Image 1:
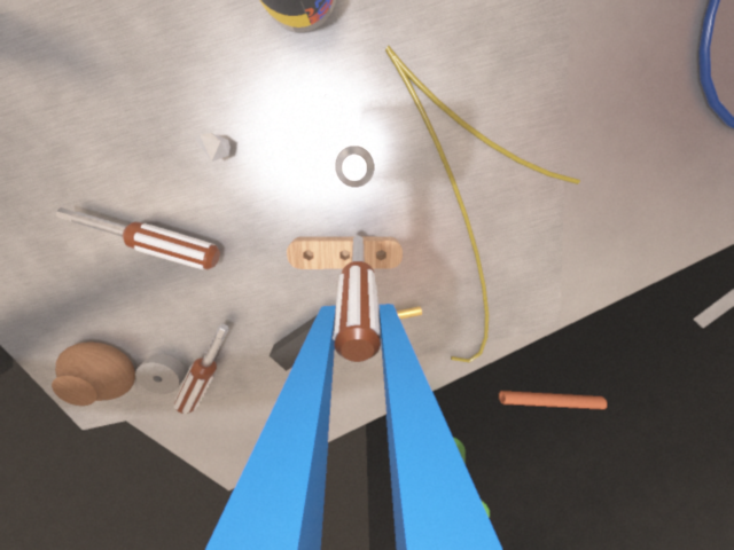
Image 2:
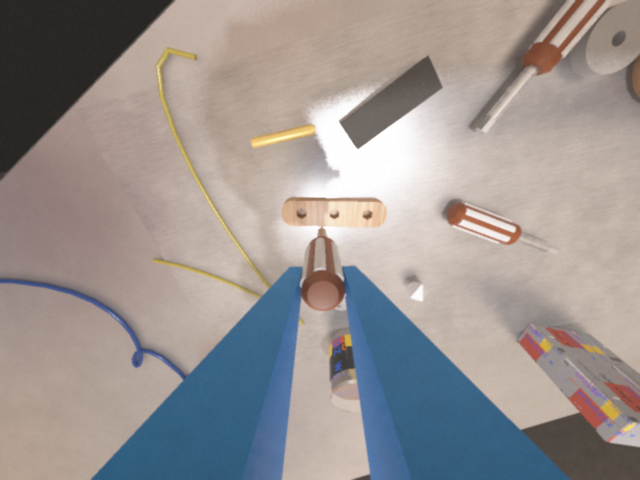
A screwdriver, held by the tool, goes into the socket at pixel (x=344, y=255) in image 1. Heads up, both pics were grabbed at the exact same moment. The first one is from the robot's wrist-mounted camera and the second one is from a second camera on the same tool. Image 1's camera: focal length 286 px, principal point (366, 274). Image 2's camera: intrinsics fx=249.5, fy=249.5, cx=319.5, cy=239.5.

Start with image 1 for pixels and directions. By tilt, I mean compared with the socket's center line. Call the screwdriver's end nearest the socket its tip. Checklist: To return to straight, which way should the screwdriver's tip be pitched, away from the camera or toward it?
The tip should be pitched 8° away from the camera.
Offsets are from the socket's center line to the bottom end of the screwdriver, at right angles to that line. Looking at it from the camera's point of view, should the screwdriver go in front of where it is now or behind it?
behind
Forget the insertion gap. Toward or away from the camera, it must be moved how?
Away from the camera
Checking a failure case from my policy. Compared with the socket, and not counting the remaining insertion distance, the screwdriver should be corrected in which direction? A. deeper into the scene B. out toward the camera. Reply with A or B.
A
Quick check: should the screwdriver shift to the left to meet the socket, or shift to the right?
It should shift to the left.
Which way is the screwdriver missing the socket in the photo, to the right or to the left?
It's missing it to the right.
